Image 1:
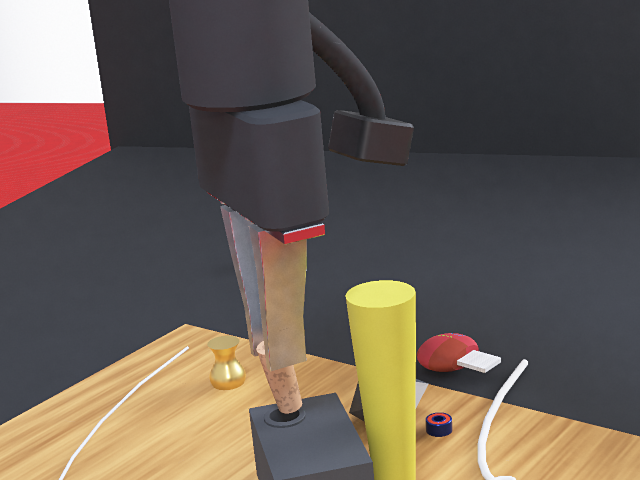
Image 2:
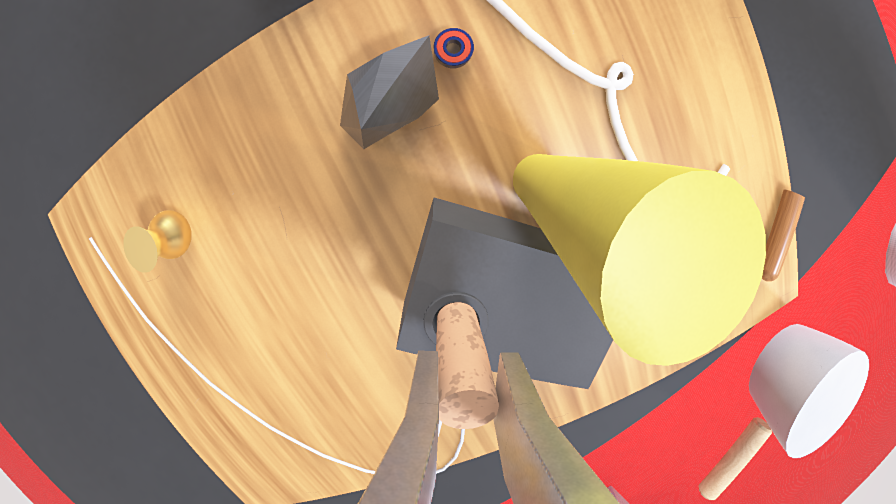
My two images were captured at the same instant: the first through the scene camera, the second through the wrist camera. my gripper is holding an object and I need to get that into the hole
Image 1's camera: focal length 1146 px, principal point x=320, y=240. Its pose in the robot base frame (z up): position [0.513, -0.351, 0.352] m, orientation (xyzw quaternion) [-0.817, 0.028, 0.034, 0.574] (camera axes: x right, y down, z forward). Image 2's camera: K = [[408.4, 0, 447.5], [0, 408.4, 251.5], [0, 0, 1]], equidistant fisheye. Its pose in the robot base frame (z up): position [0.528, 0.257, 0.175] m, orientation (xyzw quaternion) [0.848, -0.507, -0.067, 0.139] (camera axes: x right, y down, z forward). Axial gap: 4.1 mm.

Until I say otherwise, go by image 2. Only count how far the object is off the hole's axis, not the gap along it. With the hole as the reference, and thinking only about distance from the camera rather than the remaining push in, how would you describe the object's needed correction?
Further from the camera
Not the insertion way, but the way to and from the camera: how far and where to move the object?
4.3 mm farther from the camera
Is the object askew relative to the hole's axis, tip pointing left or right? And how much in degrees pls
1 degree left
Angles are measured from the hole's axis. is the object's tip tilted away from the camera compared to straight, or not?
no
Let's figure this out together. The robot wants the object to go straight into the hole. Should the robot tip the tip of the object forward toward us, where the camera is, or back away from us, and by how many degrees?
Back away from us, 11 degrees.
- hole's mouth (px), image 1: x=284, y=414
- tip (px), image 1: x=290, y=405
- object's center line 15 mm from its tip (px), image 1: x=283, y=384
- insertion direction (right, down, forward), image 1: [0.09, 0.94, 0.34]
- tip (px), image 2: x=456, y=318
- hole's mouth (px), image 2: x=456, y=323
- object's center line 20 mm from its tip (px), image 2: x=461, y=358
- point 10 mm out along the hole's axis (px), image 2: x=457, y=337
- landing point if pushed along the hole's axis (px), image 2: x=456, y=313
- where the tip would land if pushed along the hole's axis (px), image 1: x=291, y=412
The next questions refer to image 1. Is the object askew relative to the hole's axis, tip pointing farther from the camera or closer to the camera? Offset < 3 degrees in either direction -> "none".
farther
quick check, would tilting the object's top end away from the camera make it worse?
no
